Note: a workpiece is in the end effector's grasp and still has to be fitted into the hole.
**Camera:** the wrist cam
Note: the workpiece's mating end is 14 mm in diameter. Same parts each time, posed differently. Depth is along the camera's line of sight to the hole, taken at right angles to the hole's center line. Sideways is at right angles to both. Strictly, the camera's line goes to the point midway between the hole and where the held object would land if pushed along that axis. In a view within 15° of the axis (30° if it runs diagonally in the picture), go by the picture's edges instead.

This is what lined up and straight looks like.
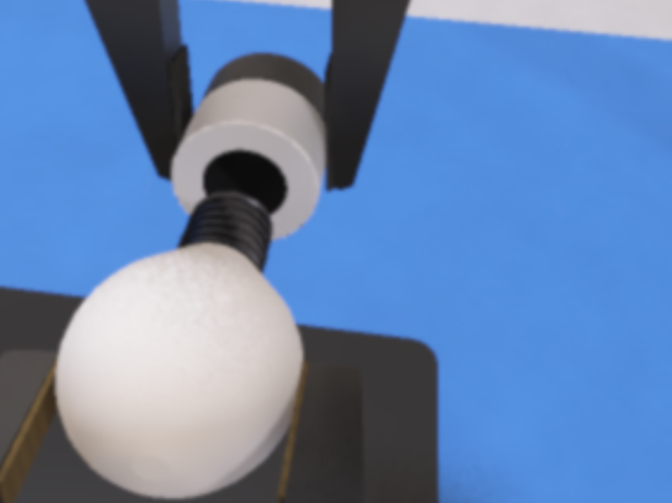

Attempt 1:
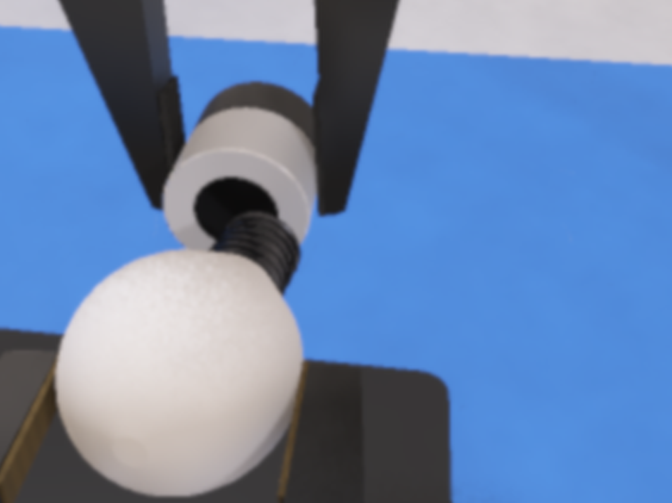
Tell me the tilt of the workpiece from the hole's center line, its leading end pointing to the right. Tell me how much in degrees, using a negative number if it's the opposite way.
10

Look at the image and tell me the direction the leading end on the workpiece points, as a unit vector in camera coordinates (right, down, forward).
[0.16, -0.40, 0.90]

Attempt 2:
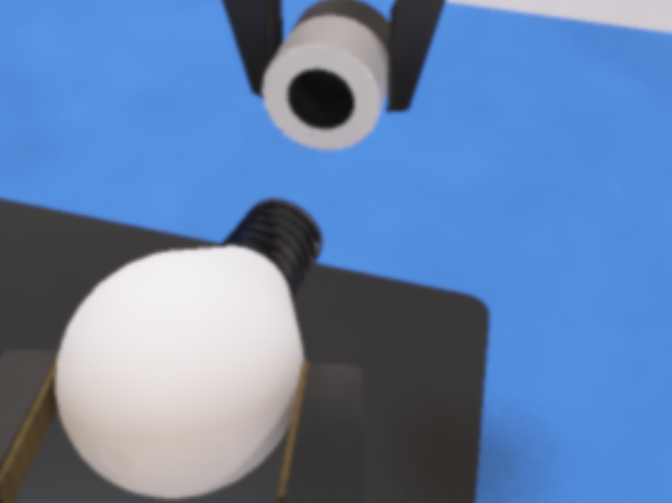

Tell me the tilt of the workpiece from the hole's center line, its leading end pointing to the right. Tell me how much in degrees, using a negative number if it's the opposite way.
9

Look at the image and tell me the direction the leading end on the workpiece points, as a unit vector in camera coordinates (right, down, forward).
[0.29, -0.49, 0.82]

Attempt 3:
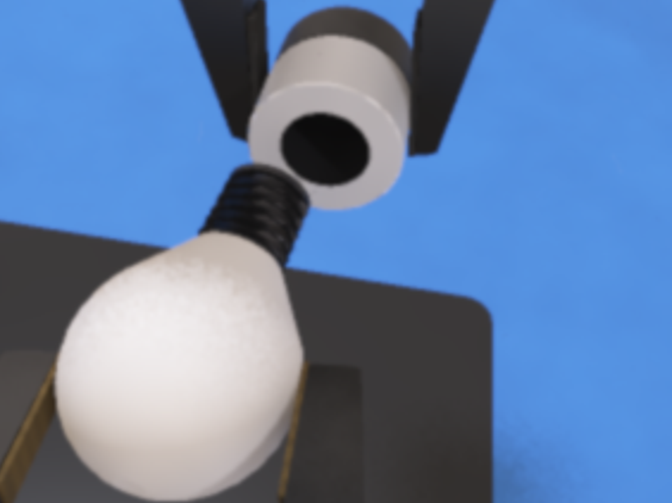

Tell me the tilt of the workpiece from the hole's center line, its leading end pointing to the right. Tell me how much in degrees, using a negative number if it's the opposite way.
6

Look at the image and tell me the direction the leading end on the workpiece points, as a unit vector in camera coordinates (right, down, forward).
[0.25, -0.72, 0.65]

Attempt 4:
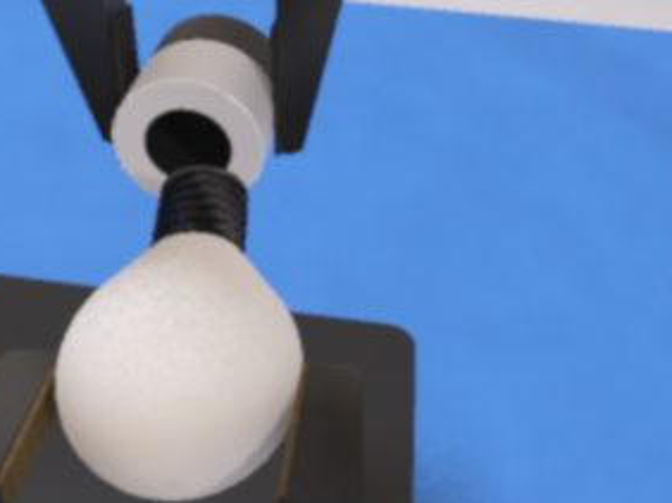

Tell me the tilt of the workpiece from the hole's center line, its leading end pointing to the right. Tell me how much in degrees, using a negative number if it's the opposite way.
-11

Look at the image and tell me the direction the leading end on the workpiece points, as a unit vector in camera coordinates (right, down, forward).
[-0.08, -0.70, 0.71]
